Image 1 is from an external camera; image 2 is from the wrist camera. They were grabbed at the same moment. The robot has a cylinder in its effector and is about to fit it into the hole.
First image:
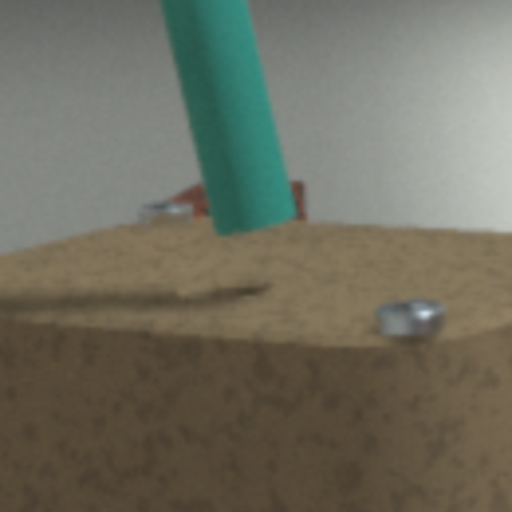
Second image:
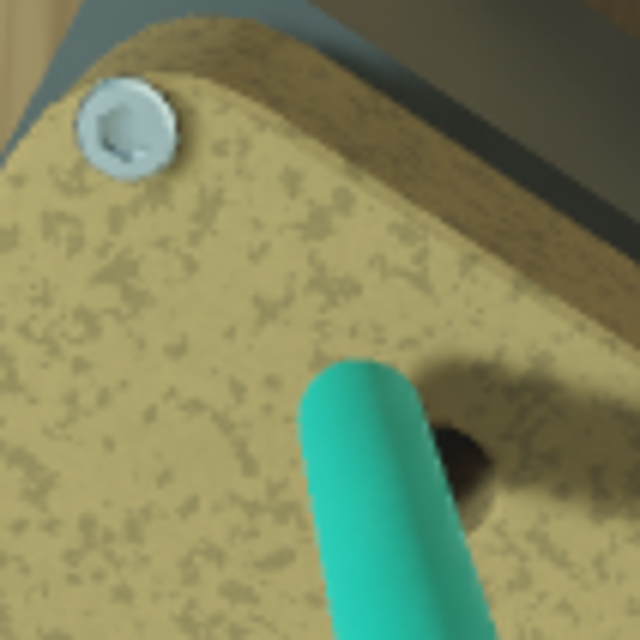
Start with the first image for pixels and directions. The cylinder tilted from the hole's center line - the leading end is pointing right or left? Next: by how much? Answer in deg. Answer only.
Right, 10 deg
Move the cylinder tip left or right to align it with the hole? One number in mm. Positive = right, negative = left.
-3.3
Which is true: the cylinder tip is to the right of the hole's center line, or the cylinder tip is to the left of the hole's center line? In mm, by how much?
Right, 3.3 mm
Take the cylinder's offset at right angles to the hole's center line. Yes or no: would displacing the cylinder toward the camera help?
No
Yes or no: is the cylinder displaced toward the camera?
Yes
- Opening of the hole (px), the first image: (225, 289)
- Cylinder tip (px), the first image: (255, 223)
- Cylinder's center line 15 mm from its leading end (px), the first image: (220, 71)
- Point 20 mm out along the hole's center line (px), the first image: (214, 87)
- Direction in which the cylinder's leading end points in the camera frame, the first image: [0.21, 0.97, 0.10]
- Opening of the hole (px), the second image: (434, 487)
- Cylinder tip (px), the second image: (360, 420)
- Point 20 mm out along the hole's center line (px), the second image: (408, 596)
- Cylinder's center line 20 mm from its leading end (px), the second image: (386, 523)
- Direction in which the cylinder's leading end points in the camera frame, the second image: [-0.17, -0.46, 0.87]
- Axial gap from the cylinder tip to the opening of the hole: 7.4 mm
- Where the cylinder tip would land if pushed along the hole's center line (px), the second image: (372, 386)
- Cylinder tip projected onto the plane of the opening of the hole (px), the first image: (260, 300)
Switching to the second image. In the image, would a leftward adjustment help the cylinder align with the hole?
No
